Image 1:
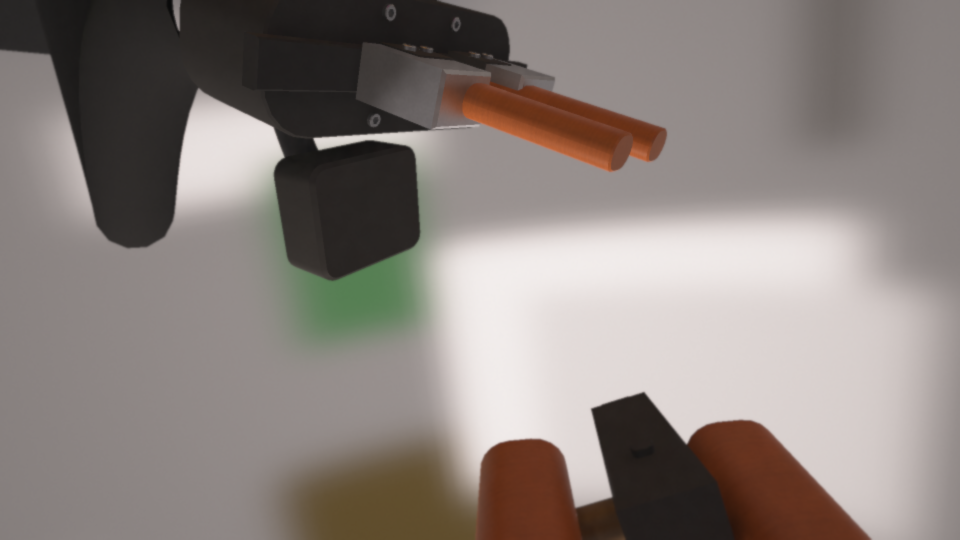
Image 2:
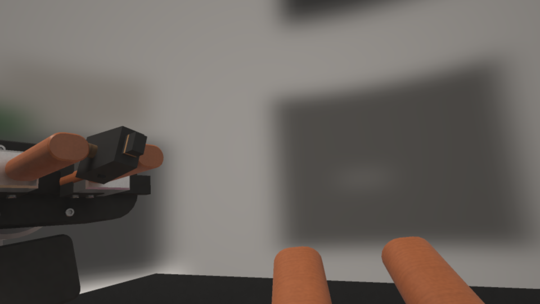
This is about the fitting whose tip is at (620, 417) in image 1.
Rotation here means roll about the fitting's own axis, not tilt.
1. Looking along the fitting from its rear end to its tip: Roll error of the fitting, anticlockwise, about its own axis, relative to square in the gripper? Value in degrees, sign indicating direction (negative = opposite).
13
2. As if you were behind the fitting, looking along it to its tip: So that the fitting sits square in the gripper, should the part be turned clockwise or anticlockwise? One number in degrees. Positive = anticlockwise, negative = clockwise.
-13
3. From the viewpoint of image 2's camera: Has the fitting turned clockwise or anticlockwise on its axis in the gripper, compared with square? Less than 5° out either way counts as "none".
clockwise
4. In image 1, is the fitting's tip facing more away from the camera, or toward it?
away
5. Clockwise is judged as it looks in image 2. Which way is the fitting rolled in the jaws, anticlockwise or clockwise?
clockwise
